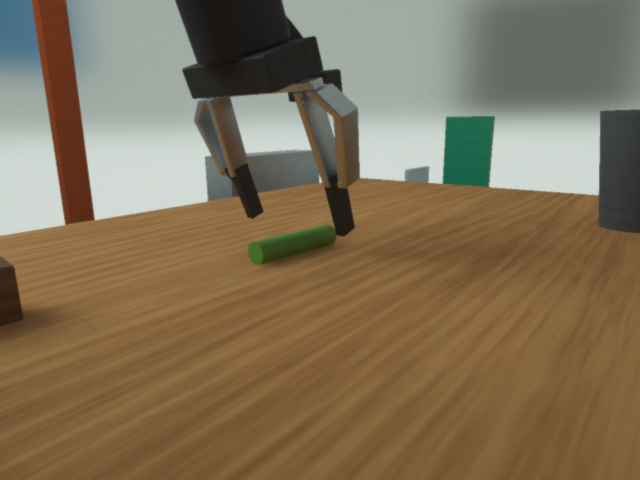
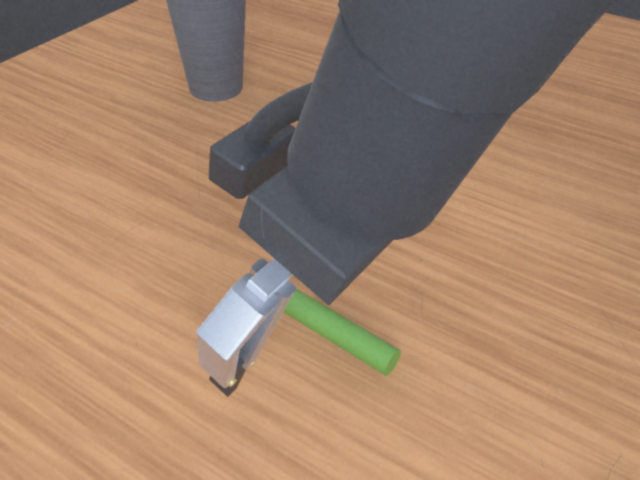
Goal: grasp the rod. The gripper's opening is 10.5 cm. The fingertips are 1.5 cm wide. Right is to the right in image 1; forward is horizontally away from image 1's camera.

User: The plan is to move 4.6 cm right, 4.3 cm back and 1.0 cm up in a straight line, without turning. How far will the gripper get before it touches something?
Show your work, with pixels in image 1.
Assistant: Path of the gripper's tip: [296, 222] to [351, 220]
Height above the table: 2.0 cm to 2.9 cm
Nothing is in the way.
Answer: All the way
